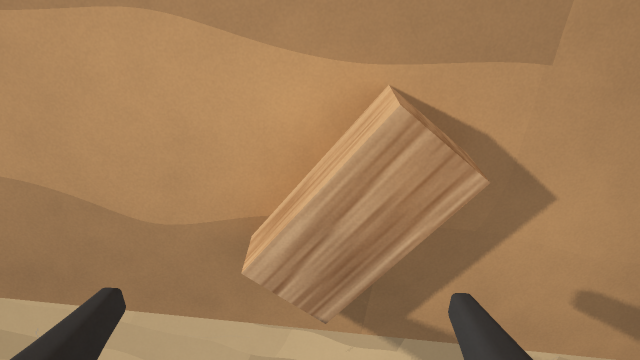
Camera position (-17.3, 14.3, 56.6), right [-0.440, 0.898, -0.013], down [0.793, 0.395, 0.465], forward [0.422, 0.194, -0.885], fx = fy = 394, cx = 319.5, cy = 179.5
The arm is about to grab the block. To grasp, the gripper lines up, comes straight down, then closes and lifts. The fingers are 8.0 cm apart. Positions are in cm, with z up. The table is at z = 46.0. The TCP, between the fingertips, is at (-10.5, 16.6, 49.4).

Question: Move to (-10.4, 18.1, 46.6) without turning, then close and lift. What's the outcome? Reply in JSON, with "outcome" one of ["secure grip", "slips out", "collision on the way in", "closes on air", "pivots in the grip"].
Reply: {"outcome": "secure grip"}
